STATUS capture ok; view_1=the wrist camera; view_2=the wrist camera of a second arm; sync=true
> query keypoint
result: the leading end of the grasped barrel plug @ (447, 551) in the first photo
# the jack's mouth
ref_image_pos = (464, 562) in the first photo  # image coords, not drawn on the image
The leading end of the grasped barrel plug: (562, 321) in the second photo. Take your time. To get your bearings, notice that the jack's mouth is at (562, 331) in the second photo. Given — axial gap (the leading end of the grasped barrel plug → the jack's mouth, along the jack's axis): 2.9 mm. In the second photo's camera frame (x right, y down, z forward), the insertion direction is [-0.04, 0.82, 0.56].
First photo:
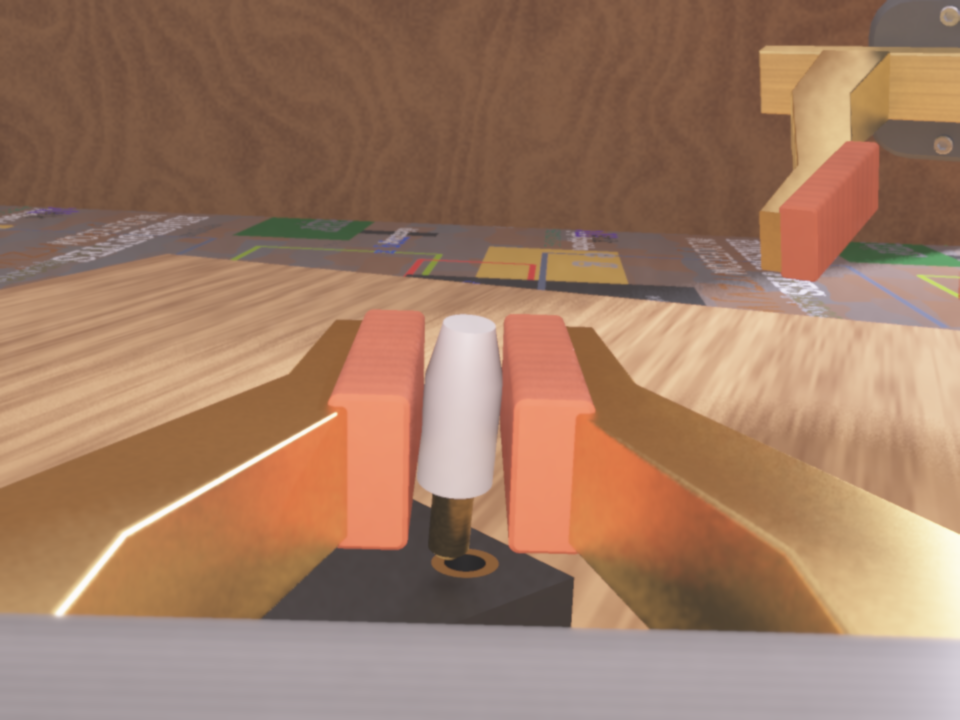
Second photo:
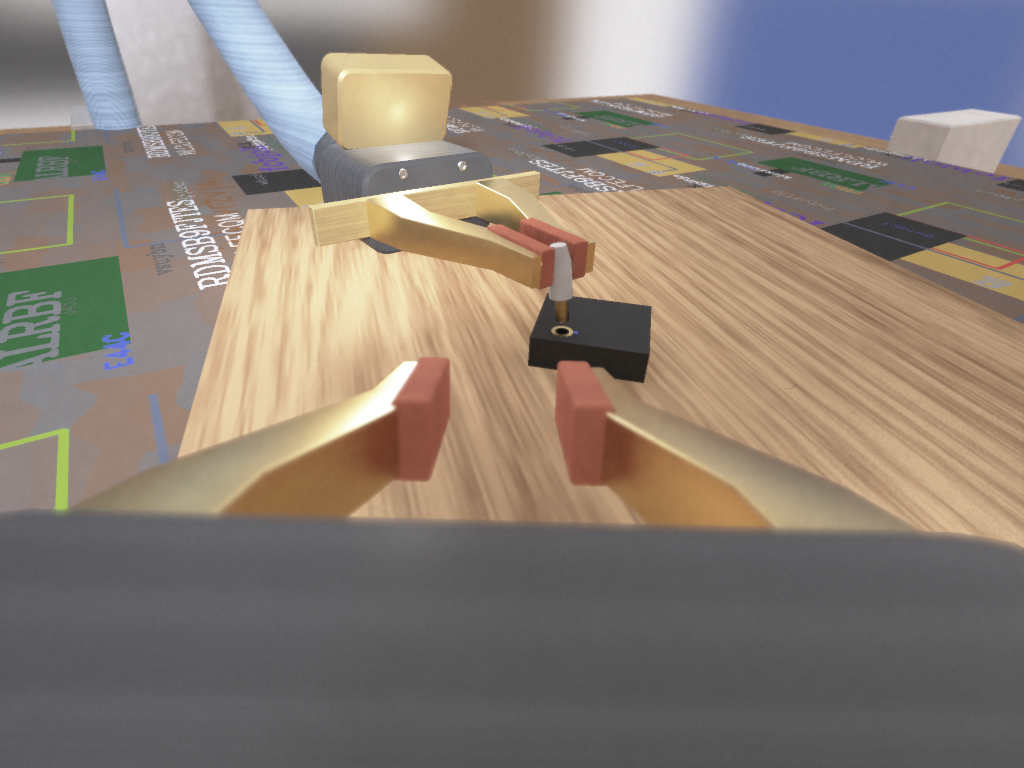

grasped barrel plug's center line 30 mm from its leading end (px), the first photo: (467, 343)
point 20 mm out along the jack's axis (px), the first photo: (469, 423)
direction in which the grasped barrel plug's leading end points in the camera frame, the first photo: [-0.09, 0.92, 0.38]
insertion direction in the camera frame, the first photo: [-0.03, 0.97, 0.25]
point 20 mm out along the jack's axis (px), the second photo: (566, 287)
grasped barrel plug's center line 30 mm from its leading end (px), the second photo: (558, 251)
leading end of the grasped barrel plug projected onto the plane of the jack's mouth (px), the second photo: (562, 327)
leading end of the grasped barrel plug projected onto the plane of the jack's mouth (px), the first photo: (447, 571)
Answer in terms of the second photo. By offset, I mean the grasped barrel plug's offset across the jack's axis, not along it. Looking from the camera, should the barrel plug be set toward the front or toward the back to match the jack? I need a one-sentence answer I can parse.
It should be set toward the front.
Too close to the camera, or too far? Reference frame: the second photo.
Too far.
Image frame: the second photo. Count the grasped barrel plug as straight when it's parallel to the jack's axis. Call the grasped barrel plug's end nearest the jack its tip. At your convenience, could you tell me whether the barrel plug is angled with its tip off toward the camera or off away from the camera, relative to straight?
Toward
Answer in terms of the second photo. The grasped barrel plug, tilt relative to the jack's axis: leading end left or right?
right
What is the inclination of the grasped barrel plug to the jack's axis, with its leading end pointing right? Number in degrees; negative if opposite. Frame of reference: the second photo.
+8.3
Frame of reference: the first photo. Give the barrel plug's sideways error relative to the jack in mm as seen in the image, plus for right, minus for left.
-2 mm
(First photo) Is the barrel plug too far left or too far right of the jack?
left
